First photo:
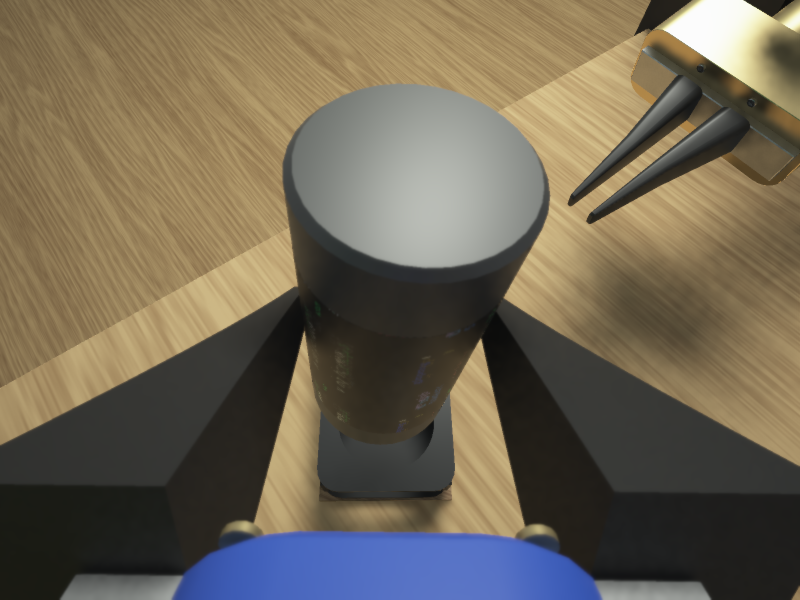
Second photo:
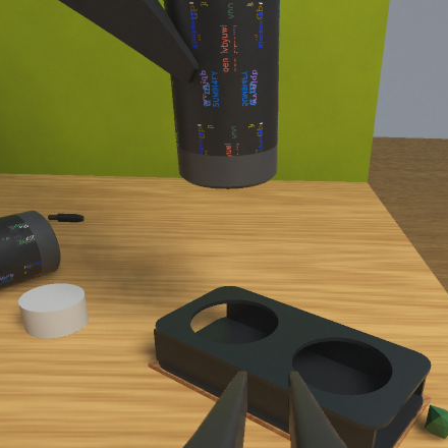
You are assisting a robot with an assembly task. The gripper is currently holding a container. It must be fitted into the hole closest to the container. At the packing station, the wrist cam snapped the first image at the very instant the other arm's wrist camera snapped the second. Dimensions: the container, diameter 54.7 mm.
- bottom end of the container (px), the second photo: (228, 173)
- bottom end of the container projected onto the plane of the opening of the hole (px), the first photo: (379, 433)
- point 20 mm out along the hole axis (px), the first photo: (386, 411)
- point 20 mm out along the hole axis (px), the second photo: (234, 292)
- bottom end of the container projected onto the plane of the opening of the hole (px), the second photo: (229, 314)
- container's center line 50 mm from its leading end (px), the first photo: (390, 321)
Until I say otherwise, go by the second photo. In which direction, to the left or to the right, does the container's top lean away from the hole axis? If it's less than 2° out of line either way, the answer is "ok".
ok
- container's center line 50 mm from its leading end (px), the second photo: (225, 76)
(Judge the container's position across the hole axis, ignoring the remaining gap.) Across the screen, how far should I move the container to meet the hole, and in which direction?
3.0 mm to the right
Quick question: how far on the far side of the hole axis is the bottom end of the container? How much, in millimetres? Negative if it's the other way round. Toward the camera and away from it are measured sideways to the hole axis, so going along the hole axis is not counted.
+7.6
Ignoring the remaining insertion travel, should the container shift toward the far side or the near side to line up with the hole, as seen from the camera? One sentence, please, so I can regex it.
It should shift toward the near side.
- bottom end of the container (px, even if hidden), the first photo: (380, 378)
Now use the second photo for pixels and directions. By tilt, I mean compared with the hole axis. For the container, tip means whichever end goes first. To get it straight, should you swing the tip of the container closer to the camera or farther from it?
closer
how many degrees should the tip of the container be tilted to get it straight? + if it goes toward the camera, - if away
+4°
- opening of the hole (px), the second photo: (234, 320)
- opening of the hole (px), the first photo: (386, 420)
